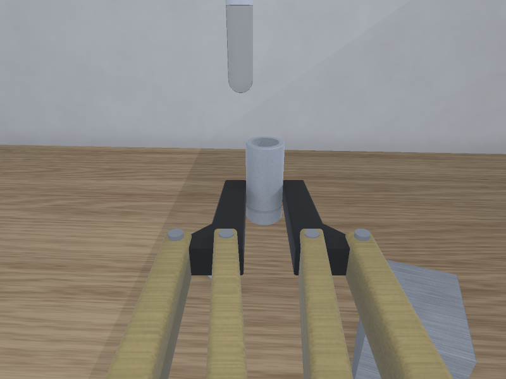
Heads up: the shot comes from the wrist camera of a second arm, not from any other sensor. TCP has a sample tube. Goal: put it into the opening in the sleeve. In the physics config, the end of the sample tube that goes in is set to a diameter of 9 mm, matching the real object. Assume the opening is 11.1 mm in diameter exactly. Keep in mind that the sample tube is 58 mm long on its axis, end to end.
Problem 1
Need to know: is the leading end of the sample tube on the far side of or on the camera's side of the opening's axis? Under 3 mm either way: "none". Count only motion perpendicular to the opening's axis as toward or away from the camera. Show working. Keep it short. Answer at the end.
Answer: Tip at [240, 92], opening at [265, 142]
Gap along the axis ≈ 18.8 mm
Pushed straight in, it lands at [241, 140]
Its miss has a component of 1.3 px away from the camera
Scale that way ≈ 0.81 px/mm
Offset = 1.3 / 0.81 = 1.6 mm
So: none
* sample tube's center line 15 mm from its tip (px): [240, 49]
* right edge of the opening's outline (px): [279, 142]
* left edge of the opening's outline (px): [251, 142]
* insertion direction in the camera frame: [0.00, 0.89, 0.45]
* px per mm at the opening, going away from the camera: 0.8
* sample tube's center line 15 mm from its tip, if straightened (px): [240, 49]
